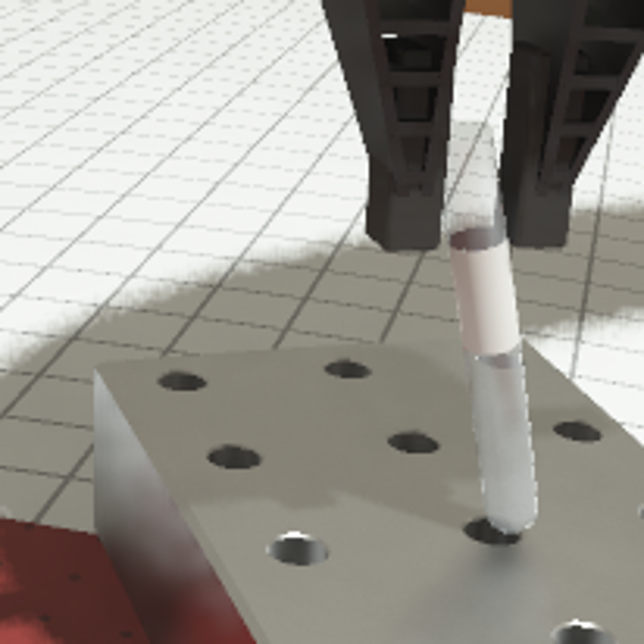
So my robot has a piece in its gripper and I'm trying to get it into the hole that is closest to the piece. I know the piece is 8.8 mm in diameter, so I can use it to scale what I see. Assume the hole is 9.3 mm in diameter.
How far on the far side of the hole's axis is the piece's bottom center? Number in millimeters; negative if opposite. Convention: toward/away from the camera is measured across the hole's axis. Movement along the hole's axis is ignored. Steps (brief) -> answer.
Bottom at (513, 528), hole at (492, 530)
Gap along the axis ≈ 1.3 mm
Pushed straight in, it lands at (512, 535)
Its miss has a component of 1.6 px to the near side
Scale that way ≈ 2.82 px/mm
Offset = 1.6 / 2.82 = 0.6 mm
Answer: -0.6
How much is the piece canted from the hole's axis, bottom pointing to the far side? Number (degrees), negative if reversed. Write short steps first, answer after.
If it were straight, the piece would be seen about 63° from end-on
It's seen about 56° from end-on
Its rear end leans 63 - 56 = 7° to the near side, so its bottom points to the far side
Answer: 7
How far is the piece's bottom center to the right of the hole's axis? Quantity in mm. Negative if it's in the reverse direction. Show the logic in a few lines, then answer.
Bottom at (513, 528), hole at (492, 530)
Gap along the axis ≈ 1.3 mm
Pushed straight in, it lands at (512, 535)
Its miss has a component of 20.6 px right
Scale that way ≈ 6.06 px/mm
Offset = 20.6 / 6.06 = 3.4 mm
Answer: 3.4
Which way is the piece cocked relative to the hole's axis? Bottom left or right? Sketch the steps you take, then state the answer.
Bottom at (513, 528)
50 mm back along its center line: (478, 250)
If it were straight, that would be at (553, 238)
The difference has a component of 71.9 px left
At about 6.71 px/mm, that's 71.9 / 6.71 = 10.7 mm
Its rear end leans asin(10.7 / 50) = 12° that way, so its bottom points right
Answer: Right
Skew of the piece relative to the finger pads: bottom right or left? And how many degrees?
Right, 14°
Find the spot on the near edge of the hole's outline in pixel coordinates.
(490, 543)
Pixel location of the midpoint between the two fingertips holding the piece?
(466, 240)
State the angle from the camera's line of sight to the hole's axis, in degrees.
62°
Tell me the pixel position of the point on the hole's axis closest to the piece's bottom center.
(493, 523)
